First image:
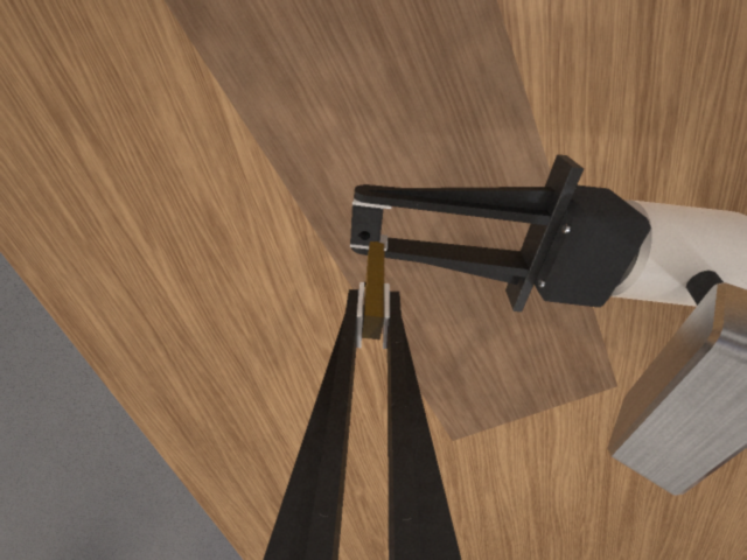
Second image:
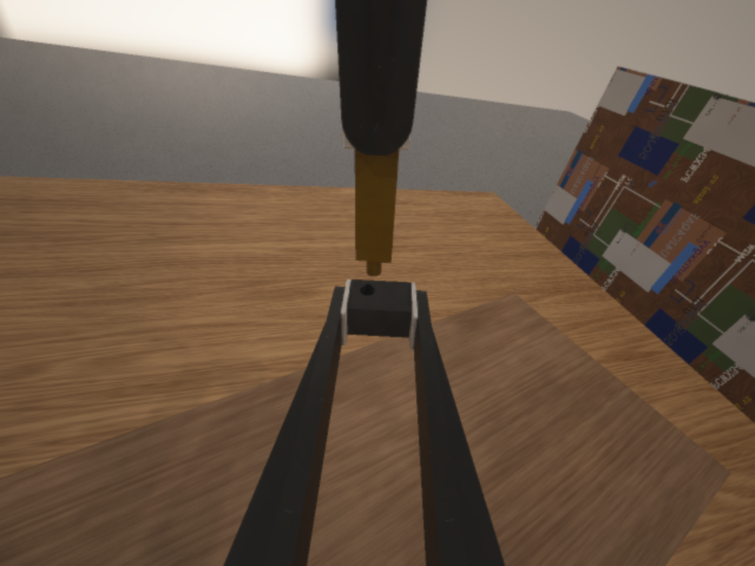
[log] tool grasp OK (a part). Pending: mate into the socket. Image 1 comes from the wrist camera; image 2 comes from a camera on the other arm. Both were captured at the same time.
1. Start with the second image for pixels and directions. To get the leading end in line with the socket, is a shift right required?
no
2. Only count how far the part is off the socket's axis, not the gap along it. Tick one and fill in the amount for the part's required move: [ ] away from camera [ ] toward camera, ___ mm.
Away from camera, 6.4 mm
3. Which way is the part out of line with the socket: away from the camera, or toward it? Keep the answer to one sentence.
It is out of line toward the camera.
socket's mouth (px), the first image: (364, 235)
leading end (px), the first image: (375, 245)
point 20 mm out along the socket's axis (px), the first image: (363, 254)
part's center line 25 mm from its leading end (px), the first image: (374, 271)
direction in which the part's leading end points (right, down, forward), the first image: [0.03, -0.58, 0.82]
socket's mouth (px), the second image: (367, 290)
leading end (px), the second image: (373, 272)
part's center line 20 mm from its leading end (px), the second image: (375, 221)
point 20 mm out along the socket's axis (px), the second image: (368, 247)
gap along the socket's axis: 14.0 mm
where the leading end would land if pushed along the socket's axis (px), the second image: (372, 301)
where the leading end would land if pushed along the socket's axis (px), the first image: (376, 233)
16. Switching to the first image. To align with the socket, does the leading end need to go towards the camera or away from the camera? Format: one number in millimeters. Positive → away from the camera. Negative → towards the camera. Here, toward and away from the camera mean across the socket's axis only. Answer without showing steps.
+2.2
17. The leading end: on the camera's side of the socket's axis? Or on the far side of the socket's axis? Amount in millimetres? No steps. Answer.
2.2 mm to the camera's side
